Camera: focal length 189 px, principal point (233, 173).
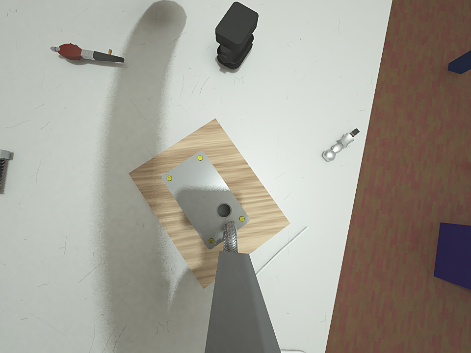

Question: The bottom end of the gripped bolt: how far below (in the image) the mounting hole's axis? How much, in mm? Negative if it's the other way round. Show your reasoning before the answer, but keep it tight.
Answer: Tip at (230, 225), mounting hole at (223, 210)
Gap along the axis ≈ 2.2 mm
Pushed straight in, it lands at (230, 225)
Its miss has a component of 14.5 px toward the bottom of the picture
Scale that way ≈ 1.24 px/mm
Offset = 14.5 / 1.24 = 11.7 mm
Answer: 11.7

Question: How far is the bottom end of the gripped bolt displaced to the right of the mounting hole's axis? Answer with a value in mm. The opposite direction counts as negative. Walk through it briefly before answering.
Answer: Tip at (230, 225), mounting hole at (223, 210)
Gap along the axis ≈ 2.2 mm
Pushed straight in, it lands at (230, 225)
Its miss has a component of 6.6 px to the right
Scale that way ≈ 1.21 px/mm
Offset = 6.6 / 1.21 = 5.5 mm
Answer: 5.5

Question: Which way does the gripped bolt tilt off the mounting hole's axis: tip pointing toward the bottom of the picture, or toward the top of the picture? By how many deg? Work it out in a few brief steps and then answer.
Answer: Tip at (230, 225)
20 mm back along its center line: (230, 242)
If it were straight, that would be at (231, 229)
The difference has a component of 13.8 px toward the bottom of the picture
At about 1.46 px/mm, that's 13.8 / 1.46 = 9.5 mm
Its tail end leans asin(9.5 / 20) = 28° that way, so its tip points toward the top of the picture
Answer: 28° up

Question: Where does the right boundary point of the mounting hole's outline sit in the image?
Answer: (230, 210)

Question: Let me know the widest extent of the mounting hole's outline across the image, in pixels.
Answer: 13

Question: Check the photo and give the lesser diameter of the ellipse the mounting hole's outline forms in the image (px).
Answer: 13
